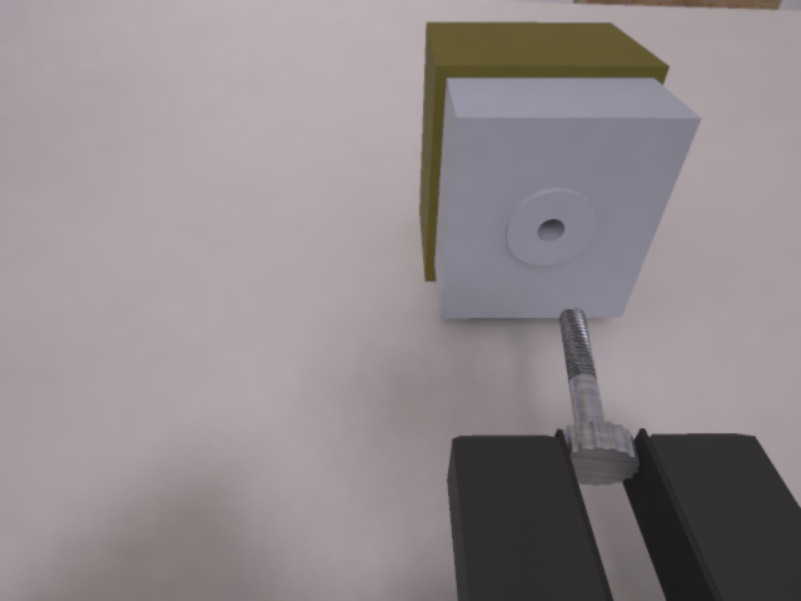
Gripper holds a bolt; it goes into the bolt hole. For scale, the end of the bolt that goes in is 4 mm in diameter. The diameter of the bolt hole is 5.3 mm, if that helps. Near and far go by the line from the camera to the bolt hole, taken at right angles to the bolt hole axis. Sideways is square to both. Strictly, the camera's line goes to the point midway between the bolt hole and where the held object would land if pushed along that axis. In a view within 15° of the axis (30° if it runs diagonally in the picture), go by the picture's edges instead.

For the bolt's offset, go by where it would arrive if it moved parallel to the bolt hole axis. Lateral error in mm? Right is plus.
-2.2 mm
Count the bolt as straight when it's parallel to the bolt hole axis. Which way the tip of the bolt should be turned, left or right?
It should be turned to the left.
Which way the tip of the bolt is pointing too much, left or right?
It points too much to the right.
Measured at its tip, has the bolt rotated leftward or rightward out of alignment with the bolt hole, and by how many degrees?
Rightward, 8.4°
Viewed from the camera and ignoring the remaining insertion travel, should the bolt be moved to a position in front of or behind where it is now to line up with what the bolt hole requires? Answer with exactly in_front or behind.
behind
